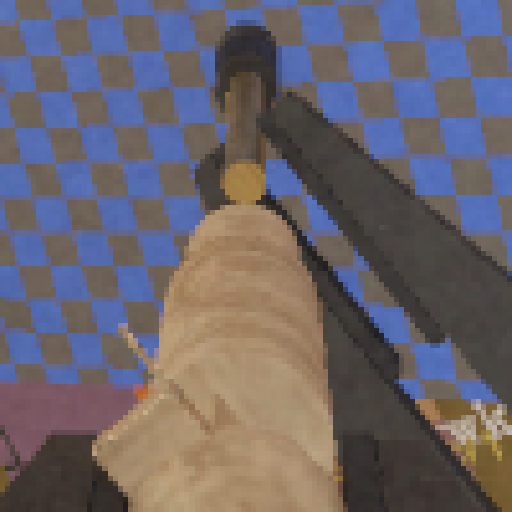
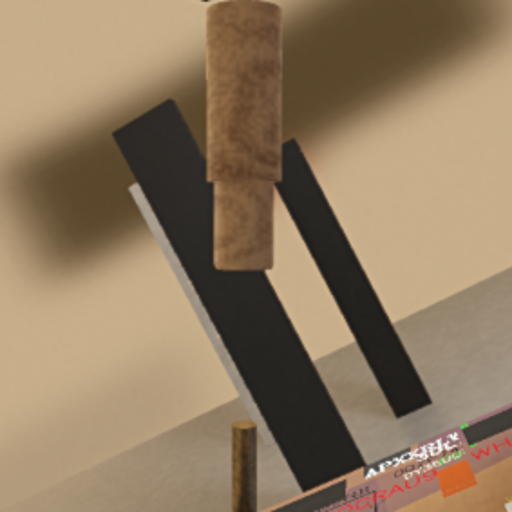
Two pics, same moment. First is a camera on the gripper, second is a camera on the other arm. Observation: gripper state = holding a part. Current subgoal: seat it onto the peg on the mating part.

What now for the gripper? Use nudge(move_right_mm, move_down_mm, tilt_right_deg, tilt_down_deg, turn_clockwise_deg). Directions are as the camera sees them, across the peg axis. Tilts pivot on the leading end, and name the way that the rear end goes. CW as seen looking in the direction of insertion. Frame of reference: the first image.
nudge(0.0, 0.0, 0, 0, 0)
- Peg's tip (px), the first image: (244, 183)
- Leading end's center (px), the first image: (242, 259)
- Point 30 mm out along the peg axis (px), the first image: (243, 255)
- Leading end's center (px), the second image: (244, 268)
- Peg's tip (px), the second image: (244, 424)
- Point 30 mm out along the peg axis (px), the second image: (244, 276)
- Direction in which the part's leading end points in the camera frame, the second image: [0.00, 1.00, 0.09]
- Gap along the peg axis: 31.7 mm
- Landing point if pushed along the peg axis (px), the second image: (244, 424)
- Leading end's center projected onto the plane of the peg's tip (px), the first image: (244, 183)
